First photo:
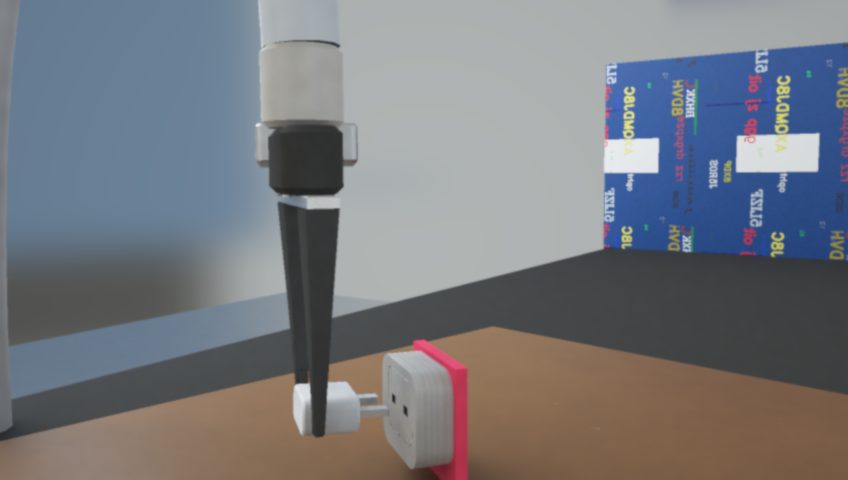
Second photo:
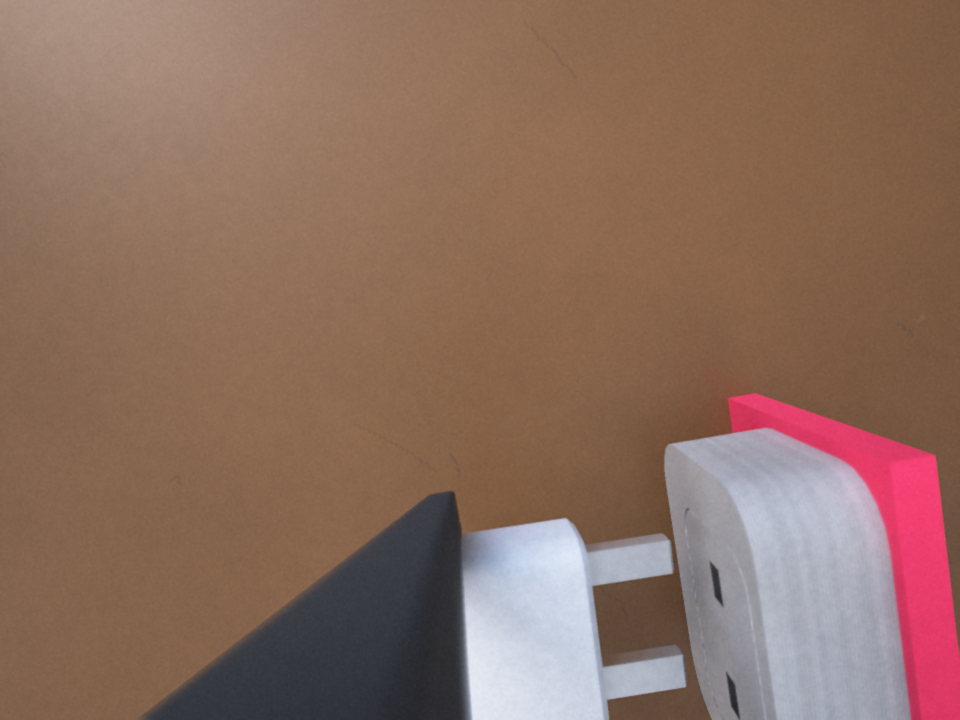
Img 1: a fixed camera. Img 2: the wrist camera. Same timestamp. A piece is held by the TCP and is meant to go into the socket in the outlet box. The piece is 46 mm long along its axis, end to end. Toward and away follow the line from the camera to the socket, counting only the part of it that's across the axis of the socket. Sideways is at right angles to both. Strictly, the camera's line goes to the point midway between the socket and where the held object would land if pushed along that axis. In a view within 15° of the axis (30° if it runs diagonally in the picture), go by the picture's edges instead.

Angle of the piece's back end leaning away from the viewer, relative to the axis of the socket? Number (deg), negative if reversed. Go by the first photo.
1

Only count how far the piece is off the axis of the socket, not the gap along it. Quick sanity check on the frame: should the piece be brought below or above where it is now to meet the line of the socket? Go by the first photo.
Below

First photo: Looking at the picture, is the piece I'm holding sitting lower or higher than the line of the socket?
higher

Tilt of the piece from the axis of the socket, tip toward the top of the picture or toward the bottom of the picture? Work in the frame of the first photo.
down

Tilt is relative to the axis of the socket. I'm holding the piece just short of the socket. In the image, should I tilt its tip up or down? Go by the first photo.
Up

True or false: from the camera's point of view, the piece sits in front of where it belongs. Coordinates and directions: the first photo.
False

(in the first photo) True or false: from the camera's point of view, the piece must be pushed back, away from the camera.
False
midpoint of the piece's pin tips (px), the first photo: (382, 404)
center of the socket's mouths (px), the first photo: (399, 404)
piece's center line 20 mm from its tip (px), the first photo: (346, 406)
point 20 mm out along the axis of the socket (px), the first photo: (364, 408)
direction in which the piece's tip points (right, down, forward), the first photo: [0.95, 0.01, 0.30]
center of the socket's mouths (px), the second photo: (724, 640)
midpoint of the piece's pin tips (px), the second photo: (676, 609)
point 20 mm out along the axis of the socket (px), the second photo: (618, 657)
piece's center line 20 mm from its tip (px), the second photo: (571, 625)
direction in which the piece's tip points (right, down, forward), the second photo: [0.99, -0.14, 0.03]
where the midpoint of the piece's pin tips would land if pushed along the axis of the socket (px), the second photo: (717, 602)
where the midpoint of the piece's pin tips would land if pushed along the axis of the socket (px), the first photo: (395, 402)
